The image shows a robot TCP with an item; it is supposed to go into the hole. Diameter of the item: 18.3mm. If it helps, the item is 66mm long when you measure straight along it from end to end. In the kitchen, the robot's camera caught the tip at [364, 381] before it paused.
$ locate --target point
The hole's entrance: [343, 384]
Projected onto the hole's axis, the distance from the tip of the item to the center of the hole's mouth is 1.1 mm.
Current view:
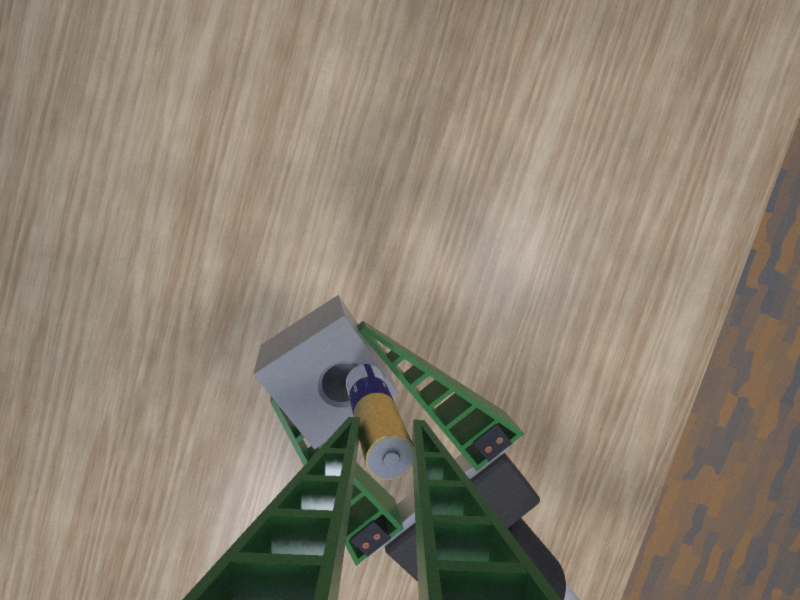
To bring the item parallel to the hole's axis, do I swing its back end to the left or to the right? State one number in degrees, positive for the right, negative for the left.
-1

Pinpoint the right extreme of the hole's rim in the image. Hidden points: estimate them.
[363, 379]

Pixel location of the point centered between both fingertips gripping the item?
[386, 429]

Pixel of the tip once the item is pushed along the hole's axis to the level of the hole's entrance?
[364, 380]
